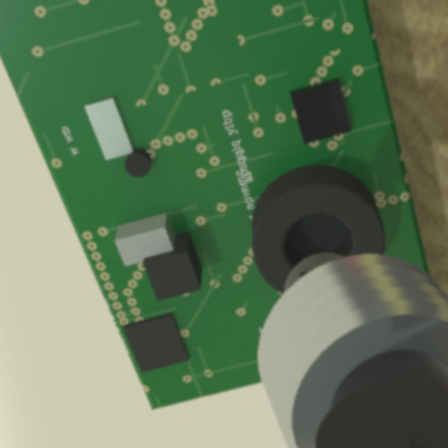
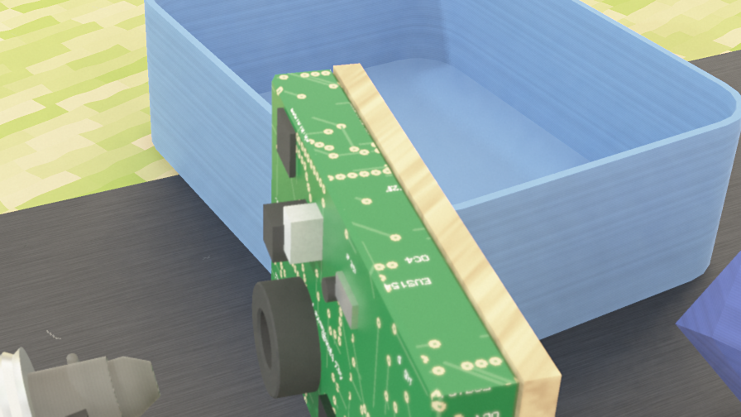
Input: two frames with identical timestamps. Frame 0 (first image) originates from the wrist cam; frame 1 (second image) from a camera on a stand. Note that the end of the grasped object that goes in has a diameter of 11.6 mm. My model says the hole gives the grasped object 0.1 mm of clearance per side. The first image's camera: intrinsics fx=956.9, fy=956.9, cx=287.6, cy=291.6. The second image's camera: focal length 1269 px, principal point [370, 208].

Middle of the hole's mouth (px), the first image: [319, 246]
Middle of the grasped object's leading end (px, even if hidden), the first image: [315, 276]
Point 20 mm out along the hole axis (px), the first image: [328, 304]
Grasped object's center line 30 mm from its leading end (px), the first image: [376, 379]
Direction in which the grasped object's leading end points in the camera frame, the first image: [-0.22, -0.43, 0.87]
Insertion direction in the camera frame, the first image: [-0.04, -0.50, 0.87]
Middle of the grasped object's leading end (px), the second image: [155, 378]
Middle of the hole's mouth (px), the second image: [264, 340]
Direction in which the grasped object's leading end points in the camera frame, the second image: [0.94, -0.28, 0.17]
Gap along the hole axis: 23 mm
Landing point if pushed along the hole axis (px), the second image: [272, 360]
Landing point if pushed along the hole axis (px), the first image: [306, 212]
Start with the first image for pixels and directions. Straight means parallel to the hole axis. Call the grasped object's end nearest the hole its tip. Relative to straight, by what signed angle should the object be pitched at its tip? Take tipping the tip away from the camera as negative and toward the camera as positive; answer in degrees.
+2°
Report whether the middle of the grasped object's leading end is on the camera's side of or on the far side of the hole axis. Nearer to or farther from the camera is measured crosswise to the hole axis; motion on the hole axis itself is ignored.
Camera's side
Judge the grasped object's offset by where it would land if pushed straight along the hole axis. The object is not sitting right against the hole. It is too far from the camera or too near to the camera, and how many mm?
Too near to the camera, by 7 mm.
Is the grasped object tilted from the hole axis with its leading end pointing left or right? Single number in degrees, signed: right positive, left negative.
-11
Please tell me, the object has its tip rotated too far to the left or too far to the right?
Too far to the left.
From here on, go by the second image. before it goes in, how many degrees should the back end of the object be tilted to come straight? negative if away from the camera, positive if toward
+7°
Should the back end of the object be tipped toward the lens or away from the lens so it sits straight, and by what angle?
Toward the lens, 7°
